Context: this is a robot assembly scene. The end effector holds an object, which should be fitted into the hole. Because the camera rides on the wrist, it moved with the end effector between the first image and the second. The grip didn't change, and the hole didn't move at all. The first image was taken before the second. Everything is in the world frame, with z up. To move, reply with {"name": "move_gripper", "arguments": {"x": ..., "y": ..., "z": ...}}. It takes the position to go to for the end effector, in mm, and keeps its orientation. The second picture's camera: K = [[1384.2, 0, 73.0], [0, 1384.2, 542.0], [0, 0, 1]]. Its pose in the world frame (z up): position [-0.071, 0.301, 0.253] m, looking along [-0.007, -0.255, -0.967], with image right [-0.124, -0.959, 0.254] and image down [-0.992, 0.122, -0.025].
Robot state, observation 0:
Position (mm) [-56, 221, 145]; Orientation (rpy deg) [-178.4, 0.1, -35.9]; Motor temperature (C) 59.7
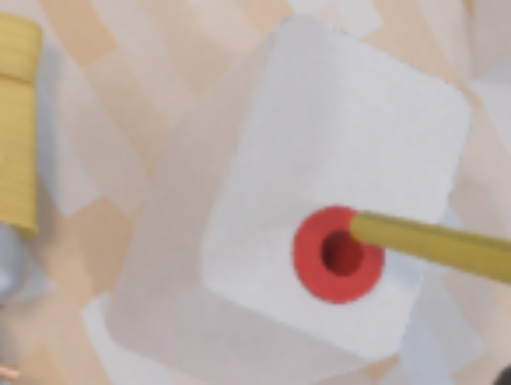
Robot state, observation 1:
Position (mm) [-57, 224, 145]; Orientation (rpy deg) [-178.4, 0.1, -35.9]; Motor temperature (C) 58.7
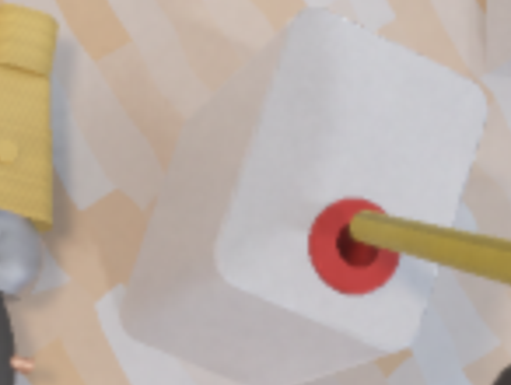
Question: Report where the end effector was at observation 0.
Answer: [-56, 221, 145]
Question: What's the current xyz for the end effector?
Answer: [-57, 224, 145]
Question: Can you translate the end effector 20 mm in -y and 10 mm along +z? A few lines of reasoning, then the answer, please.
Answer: Now at [-57, 224, 145]
Move by [0, -20, 10]
x: -57 + 0 = -57
y: 224 - 20 = 204
z: 145 + 10 = 155
Final answer: {"name": "move_gripper", "arguments": {"x": -57, "y": 204, "z": 155}}
